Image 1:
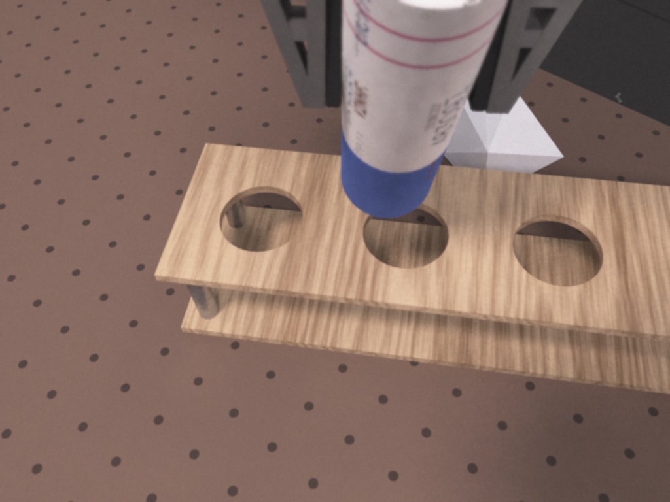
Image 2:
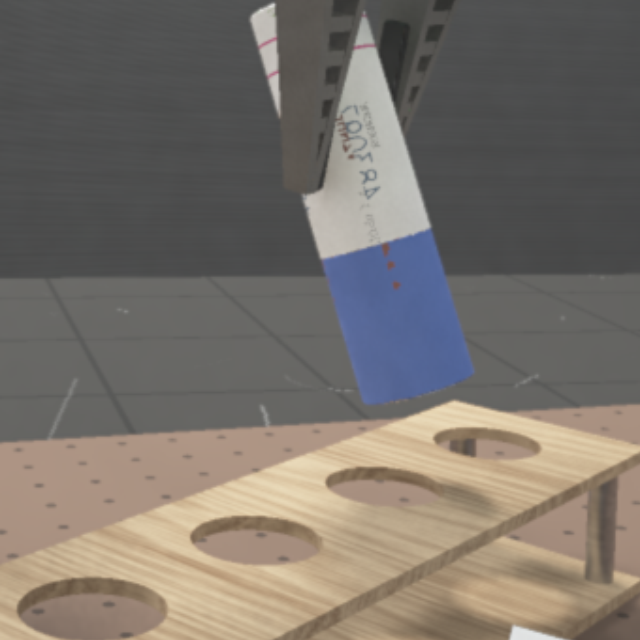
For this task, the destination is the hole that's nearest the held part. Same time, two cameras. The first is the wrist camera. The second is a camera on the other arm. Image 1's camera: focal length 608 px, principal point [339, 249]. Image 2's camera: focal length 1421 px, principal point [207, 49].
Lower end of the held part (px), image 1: [386, 175]
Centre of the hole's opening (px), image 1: [405, 233]
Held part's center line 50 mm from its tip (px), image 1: [417, 21]
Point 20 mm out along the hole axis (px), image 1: [412, 170]
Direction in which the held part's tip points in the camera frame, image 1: [0.00, 0.26, 0.97]
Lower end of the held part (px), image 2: [419, 388]
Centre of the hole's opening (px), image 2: [384, 485]
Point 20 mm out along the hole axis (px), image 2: [389, 360]
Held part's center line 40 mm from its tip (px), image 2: [346, 147]
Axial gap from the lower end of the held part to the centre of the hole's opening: 1.50 cm
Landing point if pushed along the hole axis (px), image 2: [415, 482]
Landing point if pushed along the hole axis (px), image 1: [383, 221]
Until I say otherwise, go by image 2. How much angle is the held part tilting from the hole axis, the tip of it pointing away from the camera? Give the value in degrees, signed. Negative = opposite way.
-7
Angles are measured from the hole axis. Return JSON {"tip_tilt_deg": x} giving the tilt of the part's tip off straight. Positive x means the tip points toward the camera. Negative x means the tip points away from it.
{"tip_tilt_deg": 7}
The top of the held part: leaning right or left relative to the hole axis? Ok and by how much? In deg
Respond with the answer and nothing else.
Left, 19 degrees
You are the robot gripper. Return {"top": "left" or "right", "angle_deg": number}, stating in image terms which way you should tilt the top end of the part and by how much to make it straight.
{"top": "right", "angle_deg": 19}
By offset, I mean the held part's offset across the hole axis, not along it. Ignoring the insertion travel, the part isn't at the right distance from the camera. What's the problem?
It's too far from the camera.
